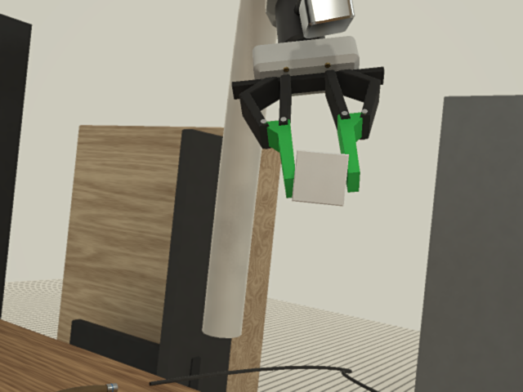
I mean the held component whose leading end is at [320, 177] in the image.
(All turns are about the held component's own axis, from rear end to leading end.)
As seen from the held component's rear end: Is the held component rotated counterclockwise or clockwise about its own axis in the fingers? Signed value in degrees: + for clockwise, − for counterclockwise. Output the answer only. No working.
-11.0

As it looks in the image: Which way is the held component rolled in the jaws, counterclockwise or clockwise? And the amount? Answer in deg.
11.0 degrees clockwise

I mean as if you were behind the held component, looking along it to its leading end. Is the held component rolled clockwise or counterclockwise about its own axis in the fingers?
counterclockwise

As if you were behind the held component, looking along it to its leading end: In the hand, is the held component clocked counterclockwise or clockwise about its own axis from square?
counterclockwise
